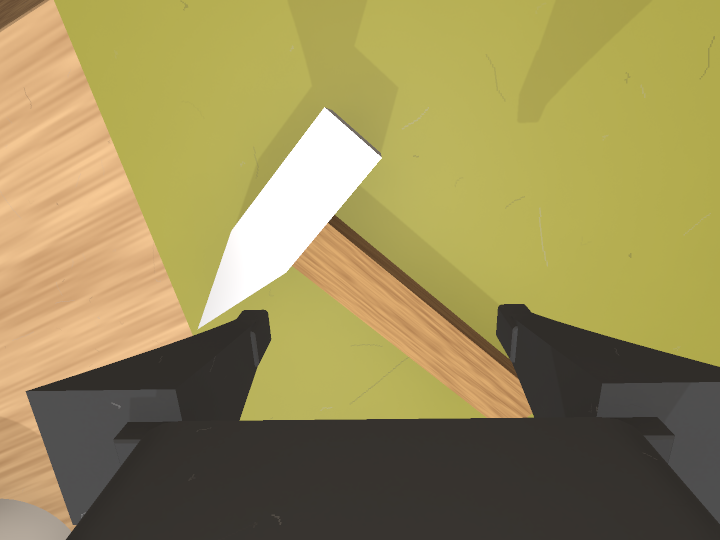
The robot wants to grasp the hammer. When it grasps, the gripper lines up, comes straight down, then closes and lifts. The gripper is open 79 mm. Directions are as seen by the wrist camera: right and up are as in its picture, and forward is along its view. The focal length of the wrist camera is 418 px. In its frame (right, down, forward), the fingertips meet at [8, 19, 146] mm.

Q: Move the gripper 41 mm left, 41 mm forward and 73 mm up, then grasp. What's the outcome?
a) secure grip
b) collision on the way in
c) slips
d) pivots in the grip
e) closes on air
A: b

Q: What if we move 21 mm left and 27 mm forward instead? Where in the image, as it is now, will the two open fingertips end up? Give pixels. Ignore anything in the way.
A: [234, 316] and [423, 312]

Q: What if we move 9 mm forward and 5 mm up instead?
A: [275, 309] and [488, 304]

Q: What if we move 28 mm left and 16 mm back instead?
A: [170, 332] and [422, 327]

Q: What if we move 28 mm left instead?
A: [191, 325] and [416, 320]
